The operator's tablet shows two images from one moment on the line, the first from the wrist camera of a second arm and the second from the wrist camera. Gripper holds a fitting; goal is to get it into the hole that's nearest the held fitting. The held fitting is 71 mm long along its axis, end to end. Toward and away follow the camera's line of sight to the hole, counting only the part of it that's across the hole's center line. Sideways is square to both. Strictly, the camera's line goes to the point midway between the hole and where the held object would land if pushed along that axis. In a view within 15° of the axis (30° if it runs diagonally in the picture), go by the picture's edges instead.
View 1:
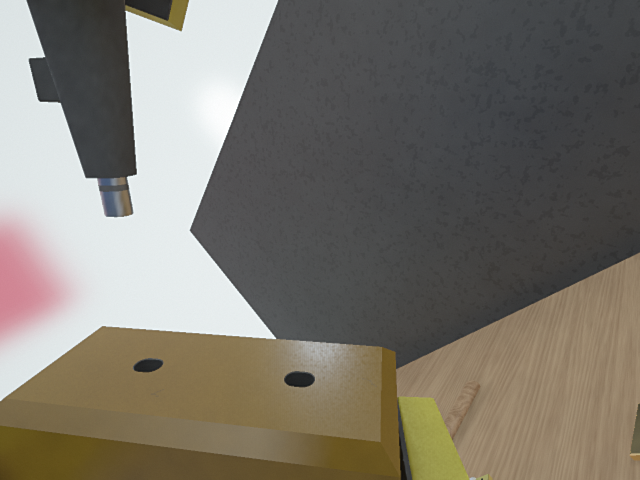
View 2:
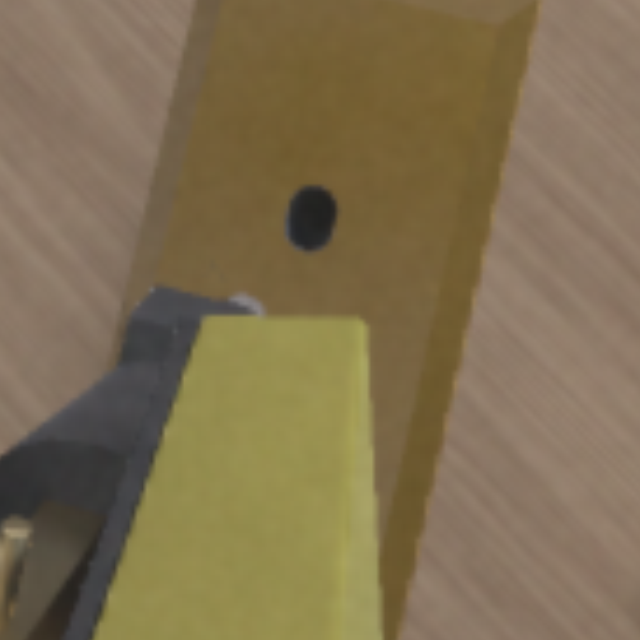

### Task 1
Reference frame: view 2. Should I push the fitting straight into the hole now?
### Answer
Yes. It's lined up and straight, so slide it straight in.
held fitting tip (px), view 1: (119, 214)
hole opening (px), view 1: (148, 365)
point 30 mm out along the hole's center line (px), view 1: (114, 186)
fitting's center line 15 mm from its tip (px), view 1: (97, 106)
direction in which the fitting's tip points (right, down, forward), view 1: [0.03, 0.95, 0.30]
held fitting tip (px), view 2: (239, 328)
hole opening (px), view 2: (311, 218)
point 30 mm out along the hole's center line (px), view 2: (220, 355)
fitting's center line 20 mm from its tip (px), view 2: (152, 458)
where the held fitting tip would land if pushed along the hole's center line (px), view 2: (313, 216)
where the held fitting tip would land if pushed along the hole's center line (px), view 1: (147, 364)
